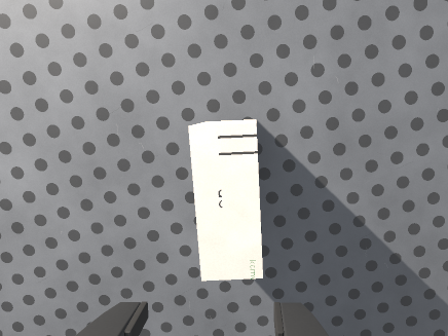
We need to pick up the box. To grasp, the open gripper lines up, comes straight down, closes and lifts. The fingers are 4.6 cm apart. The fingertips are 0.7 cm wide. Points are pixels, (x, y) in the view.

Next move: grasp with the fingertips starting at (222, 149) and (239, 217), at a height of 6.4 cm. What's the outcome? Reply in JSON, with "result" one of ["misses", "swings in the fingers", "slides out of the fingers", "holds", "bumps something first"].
{"result": "bumps something first"}
